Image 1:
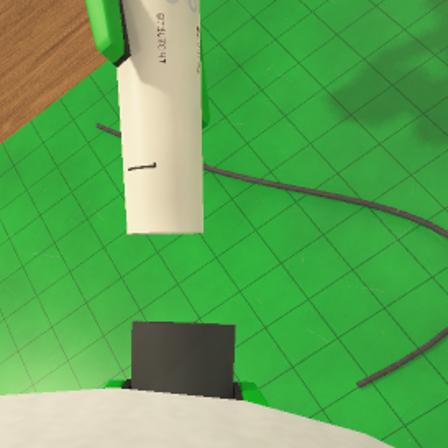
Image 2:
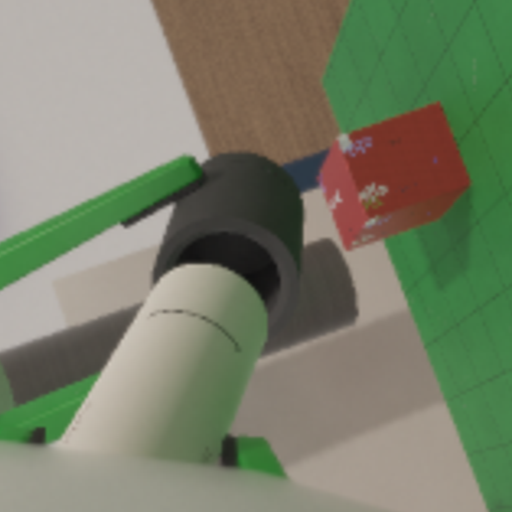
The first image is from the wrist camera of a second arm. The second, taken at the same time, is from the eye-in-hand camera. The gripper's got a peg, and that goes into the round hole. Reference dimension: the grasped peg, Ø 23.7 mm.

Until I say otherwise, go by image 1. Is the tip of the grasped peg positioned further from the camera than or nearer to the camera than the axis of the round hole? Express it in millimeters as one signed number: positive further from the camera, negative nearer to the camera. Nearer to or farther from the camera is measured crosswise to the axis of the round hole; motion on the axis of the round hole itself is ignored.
3.6

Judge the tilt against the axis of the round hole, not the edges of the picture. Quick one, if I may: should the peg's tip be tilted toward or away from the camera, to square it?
Toward

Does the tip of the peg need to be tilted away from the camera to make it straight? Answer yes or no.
no

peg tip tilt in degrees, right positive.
3

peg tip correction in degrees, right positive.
-3
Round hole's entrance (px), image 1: (184, 322)
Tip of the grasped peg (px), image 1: (165, 233)
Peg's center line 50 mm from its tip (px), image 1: (158, 45)
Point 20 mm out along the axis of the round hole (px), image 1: (185, 257)
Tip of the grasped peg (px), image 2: (207, 319)
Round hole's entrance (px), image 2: (225, 287)
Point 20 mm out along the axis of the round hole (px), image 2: (215, 333)
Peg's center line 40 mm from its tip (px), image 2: (144, 446)
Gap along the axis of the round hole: 27.5 mm
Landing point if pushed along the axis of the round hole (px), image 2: (221, 256)
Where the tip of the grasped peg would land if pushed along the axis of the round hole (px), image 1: (163, 322)
